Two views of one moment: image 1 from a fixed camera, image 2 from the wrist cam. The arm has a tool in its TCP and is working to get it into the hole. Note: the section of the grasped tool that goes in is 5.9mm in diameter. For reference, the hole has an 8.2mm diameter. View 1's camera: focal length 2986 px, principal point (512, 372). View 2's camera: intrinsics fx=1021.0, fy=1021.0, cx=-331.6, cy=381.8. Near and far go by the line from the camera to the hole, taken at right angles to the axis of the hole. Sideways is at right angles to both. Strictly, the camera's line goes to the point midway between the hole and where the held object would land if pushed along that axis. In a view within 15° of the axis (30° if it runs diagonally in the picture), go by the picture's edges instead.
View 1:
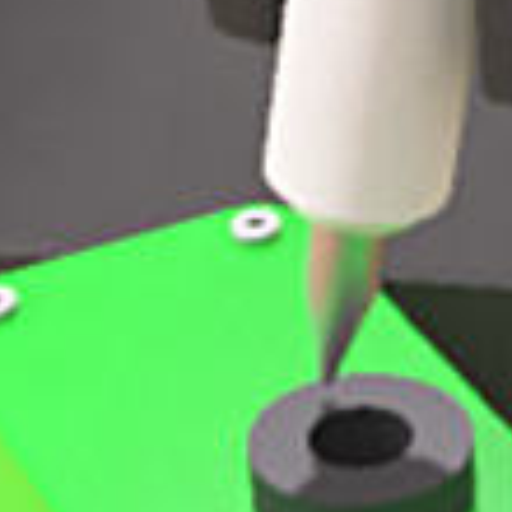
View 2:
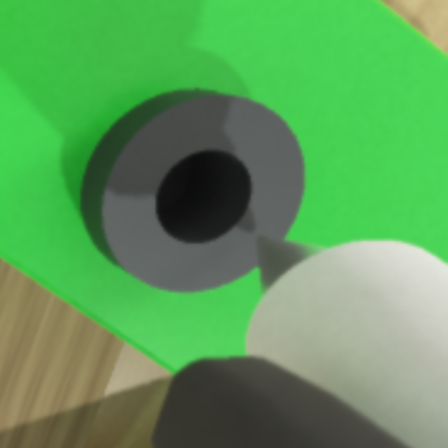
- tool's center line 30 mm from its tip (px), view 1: (380, 29)
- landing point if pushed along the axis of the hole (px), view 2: (254, 236)
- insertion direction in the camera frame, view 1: [0.02, 0.82, 0.57]
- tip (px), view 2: (261, 239)
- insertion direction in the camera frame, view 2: [0.01, -0.36, 0.93]
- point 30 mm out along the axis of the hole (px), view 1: (337, 85)
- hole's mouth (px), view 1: (360, 436)
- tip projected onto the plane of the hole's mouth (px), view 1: (327, 395)
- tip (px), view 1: (326, 383)
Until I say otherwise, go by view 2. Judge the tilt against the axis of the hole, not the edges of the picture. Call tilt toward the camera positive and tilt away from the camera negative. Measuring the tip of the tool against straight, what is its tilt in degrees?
-5°
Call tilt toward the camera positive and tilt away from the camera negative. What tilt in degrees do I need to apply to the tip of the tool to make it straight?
+5°
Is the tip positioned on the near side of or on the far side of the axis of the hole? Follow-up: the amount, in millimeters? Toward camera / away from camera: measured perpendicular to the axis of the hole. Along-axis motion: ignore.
far side, 6.0 mm
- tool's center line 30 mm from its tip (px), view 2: (436, 417)
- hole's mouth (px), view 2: (203, 197)
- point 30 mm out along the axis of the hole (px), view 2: (446, 296)
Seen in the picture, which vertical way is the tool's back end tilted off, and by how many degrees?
Down, 10°
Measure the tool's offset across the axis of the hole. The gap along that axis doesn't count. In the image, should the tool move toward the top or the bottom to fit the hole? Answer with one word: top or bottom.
top
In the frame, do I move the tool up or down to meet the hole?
up
